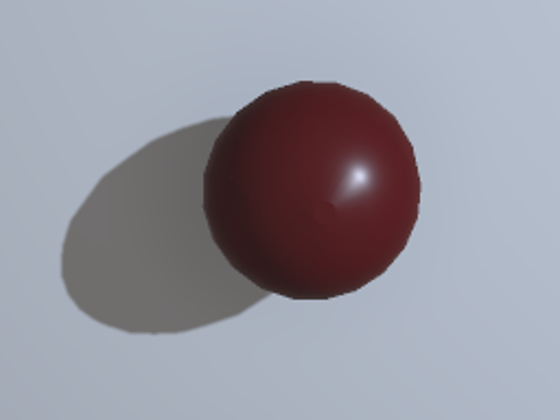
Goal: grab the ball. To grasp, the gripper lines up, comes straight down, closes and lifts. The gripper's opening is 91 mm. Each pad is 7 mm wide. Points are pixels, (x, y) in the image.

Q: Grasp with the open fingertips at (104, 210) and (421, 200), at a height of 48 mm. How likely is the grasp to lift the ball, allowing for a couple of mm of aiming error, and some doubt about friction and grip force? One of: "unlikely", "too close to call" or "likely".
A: too close to call
